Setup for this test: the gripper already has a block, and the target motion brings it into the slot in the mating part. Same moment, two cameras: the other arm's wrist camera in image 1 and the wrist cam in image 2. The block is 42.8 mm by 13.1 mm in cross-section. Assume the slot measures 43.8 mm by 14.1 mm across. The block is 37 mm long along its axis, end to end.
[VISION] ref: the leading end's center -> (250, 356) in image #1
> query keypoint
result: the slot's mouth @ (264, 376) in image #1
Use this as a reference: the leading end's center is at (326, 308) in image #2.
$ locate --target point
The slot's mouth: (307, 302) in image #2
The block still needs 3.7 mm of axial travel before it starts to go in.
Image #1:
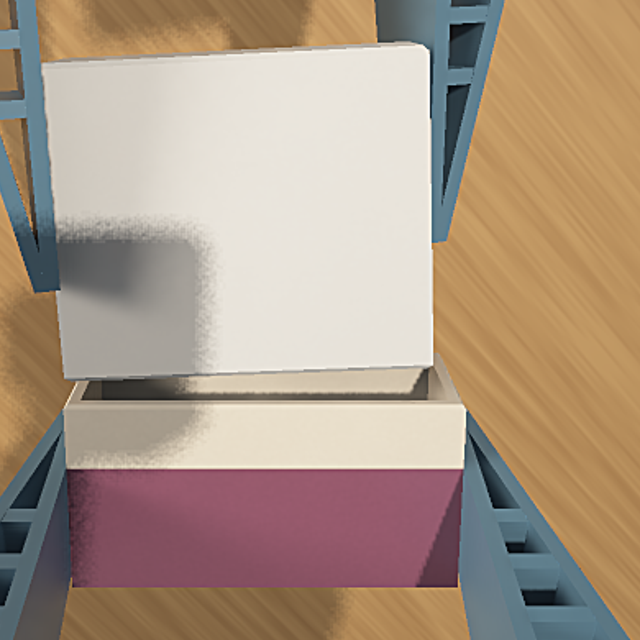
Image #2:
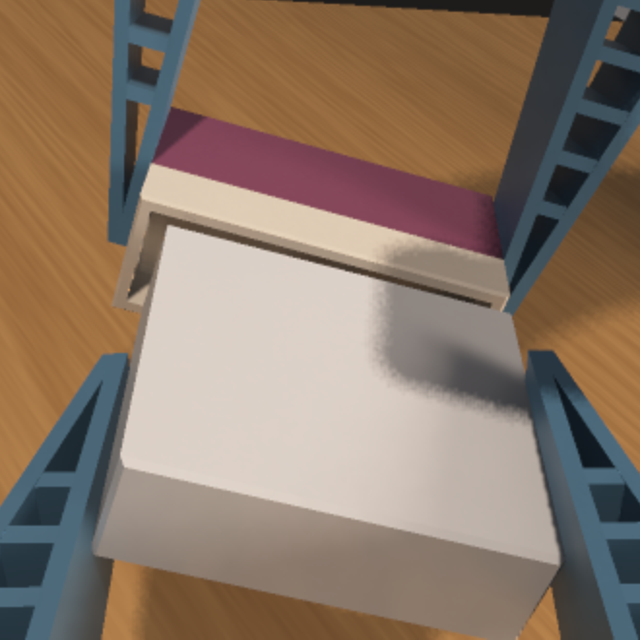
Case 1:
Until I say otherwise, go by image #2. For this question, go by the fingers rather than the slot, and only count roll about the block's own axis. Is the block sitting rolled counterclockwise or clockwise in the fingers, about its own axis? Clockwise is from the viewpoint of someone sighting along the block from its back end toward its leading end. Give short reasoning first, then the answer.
Across its leading end, its midline runs from (160, 266) to (485, 349)
Square in the fingers, that would run from (155, 310) to (497, 307)
So it's rolled about 18° clockwise
Final answer: clockwise

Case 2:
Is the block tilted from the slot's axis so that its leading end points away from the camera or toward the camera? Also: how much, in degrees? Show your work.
If it were straight, the block would be seen about 37° from end-on
It's seen about 39° from end-on
Its back end leans 39 - 37 = 2° away from the camera, so its leading end points toward the camera
Final answer: toward, 2 degrees

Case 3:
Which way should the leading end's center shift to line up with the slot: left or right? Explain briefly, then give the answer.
Leading end at (326, 308), slot at (307, 302)
Gap along the axis ≈ 3.7 mm
Pushed straight in, it lands at (327, 290)
Its miss has a component of 18.7 px right
Scale that way ≈ 8.0 px/mm
Offset = 18.7 / 8.0 = 2.3 mm
Final answer: left

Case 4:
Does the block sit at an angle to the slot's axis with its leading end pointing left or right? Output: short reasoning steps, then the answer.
Leading end at (326, 308)
30 mm back along its center line: (328, 502)
If it were straight, that would be at (315, 495)
The difference has a component of 13.1 px right
At about 10.19 px/mm, that's 13.1 / 10.19 = 1.3 mm
Its back end leans asin(1.3 / 30) = 2° that way, so its leading end points left
Final answer: left

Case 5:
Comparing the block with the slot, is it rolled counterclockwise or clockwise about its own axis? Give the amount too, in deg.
clockwise, 1 degree

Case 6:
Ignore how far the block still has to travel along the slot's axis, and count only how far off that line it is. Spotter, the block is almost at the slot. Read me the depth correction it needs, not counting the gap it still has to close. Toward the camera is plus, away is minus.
-2.0 mm

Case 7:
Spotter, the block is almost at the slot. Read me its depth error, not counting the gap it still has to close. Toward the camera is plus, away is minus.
+2.0 mm
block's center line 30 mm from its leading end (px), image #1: (236, 112)
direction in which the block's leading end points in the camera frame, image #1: [0.05, 0.98, 0.20]
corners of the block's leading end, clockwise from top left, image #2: (172, 227), (503, 313), (468, 383), (148, 304)
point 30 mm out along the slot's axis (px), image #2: (293, 480)
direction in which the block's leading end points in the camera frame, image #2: [0.00, -0.48, 0.88]
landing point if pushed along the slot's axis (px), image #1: (250, 384)

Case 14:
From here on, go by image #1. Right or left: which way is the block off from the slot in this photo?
It's off to the left.

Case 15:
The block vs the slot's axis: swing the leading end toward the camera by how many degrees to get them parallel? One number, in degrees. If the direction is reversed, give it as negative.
-1
